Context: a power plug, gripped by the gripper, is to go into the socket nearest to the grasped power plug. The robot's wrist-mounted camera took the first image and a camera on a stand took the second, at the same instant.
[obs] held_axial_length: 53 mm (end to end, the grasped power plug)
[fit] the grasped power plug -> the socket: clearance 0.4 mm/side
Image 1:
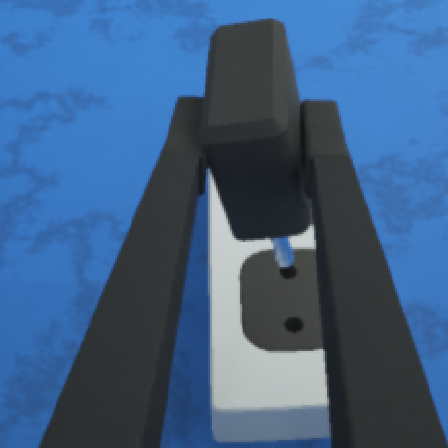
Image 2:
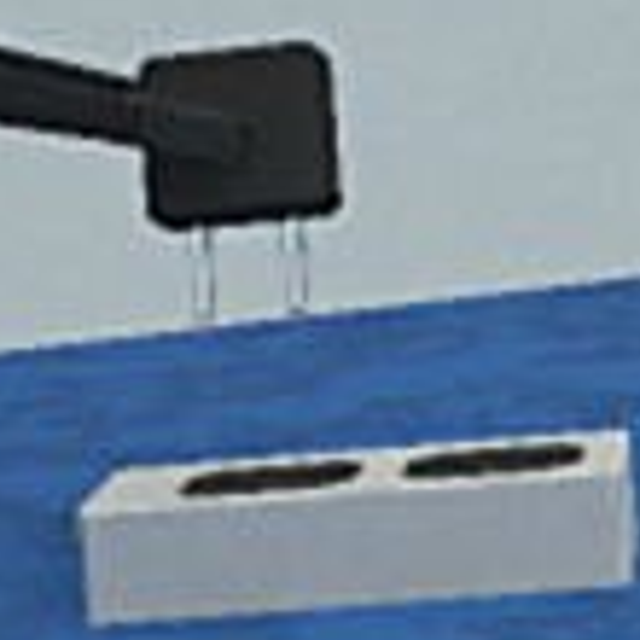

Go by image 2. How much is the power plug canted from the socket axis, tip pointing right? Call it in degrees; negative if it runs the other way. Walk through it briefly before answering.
Tip at x=251, y=316
50 mm back along its center line: x=235, y=68
If it were straight, that would be at x=226, y=66
The difference has a component of 8.4 px right
At about 5.03 px/mm, that's 8.4 / 5.03 = 1.7 mm
Its upper end leans asin(1.7 / 50) = 2° that way, so its tip points left
So: -2
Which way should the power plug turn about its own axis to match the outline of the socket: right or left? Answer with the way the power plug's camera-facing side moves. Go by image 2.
Right
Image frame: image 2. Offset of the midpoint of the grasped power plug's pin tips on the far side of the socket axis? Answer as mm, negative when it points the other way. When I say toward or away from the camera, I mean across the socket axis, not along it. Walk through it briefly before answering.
Image 2: tip at x=251, y=316, socket at x=271, y=478
Image 1: tip at x=285, y=230, socket at x=291, y=297
Let g be the gap along the axis, d the offset away from image 2's camera, and s the offset to the right in image 2
s ≈ -0.5 mm
In image 2 it looks 32.2 mm out along the axis: 0.98 g + 0.18 d = 32.2
In image 1 it looks -3.2 mm across the axis (right is positive): -0.94 d - 0.33 s = -3.2
Solving: g = 32.2 mm, d = 3.6 mm
So: 3.6
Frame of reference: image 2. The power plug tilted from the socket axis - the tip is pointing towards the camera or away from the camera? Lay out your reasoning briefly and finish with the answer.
If it were straight, the power plug would be seen about 83° from end-on
It's seen about 94° from end-on
Its upper end leans 94 - 83 = 11° away from the camera, so its tip points towards the camera
So: Towards
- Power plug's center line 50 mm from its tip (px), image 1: x=246, y=80
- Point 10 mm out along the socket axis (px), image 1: x=293, y=277
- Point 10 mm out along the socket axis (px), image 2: x=266, y=428
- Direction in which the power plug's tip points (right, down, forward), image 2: [0.08, 0.99, -0.14]
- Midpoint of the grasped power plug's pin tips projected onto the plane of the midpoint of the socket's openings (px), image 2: x=268, y=475
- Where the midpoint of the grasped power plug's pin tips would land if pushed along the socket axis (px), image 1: x=279, y=301
